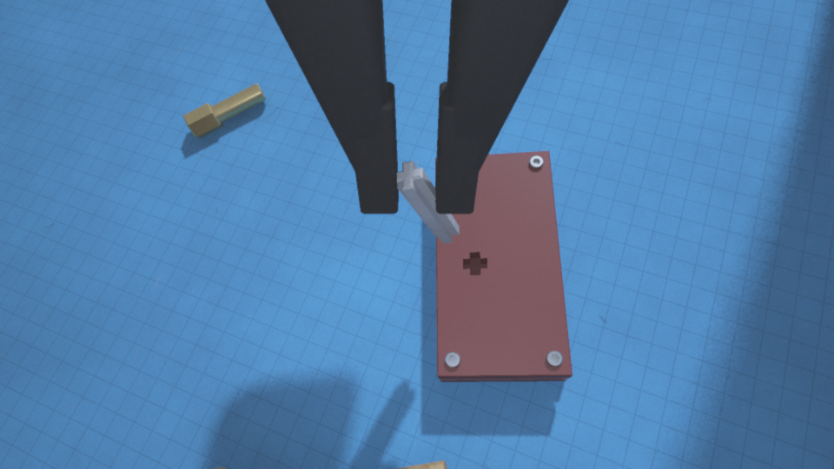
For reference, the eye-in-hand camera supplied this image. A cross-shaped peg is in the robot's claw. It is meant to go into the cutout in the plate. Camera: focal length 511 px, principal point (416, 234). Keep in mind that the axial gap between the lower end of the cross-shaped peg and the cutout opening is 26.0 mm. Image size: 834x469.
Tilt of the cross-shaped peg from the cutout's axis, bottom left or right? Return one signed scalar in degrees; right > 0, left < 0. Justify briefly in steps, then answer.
Bottom at (447, 232)
30 mm back along its center line: (420, 193)
If it were straight, that would be at (440, 191)
The difference has a component of 19.7 px left
At about 3.72 px/mm, that's 19.7 / 3.72 = 5.3 mm
Its top leans asin(5.3 / 30) = 10° that way, so its bottom points right
Answer: 10
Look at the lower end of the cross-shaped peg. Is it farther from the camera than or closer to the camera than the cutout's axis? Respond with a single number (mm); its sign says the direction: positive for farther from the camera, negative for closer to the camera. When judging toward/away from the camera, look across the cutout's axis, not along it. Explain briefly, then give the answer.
Bottom at (447, 232), cutout at (475, 263)
Gap along the axis ≈ 26.0 mm
Pushed straight in, it lands at (452, 258)
Its miss has a component of 8.0 px farther from the camera
Scale that way ≈ 2.59 px/mm
Offset = 8.0 / 2.59 = 3.1 mm
Answer: 3.1
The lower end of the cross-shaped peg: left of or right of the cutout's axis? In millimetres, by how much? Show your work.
Bottom at (447, 232), cutout at (475, 263)
Gap along the axis ≈ 26.0 mm
Pushed straight in, it lands at (452, 258)
Its miss has a component of 21.6 px left
Scale that way ≈ 2.73 px/mm
Offset = 21.6 / 2.73 = 7.9 mm
Answer: Left, 7.9 mm
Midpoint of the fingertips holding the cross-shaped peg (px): (417, 201)
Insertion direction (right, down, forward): [0.12, 0.36, 0.92]
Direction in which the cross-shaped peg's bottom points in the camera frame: [0.30, 0.34, 0.89]
